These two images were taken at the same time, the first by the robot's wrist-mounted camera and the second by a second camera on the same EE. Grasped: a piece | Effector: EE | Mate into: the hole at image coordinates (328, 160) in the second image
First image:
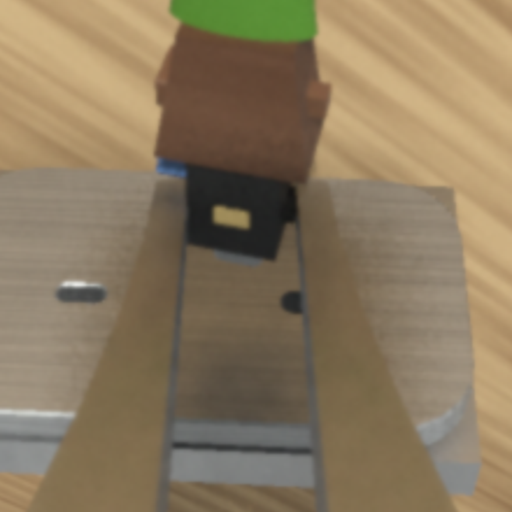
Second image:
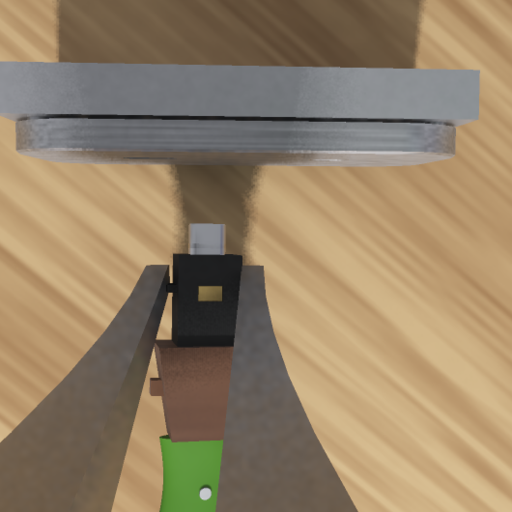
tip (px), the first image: (238, 255)
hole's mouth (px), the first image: (81, 292)
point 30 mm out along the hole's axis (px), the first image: (55, 129)
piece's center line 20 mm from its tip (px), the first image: (240, 145)
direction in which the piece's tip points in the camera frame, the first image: [-0.01, 0.66, 0.75]
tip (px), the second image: (207, 223)
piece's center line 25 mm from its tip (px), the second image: (205, 362)
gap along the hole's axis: 11.7 mm
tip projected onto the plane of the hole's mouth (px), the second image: (207, 158)
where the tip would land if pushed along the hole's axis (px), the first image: (238, 313)
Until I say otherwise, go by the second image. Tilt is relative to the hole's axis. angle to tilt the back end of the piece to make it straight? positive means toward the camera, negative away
-2°
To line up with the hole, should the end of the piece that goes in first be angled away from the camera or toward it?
toward
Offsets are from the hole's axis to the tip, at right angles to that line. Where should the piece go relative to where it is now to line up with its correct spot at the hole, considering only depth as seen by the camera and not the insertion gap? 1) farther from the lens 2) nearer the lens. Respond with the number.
1
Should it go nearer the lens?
No
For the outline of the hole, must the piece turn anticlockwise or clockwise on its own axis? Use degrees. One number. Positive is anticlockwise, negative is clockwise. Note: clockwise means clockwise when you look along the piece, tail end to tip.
10
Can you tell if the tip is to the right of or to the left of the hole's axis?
left
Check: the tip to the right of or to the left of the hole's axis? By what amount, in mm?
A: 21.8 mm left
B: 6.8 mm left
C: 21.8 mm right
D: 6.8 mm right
A
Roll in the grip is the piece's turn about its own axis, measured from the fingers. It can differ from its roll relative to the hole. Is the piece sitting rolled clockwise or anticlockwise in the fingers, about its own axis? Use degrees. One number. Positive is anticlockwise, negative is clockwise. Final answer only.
-14
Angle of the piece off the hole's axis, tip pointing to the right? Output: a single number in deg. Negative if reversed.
1
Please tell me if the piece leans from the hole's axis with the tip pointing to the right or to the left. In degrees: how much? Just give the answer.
right, 1°
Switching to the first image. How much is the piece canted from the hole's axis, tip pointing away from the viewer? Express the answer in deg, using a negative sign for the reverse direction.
3
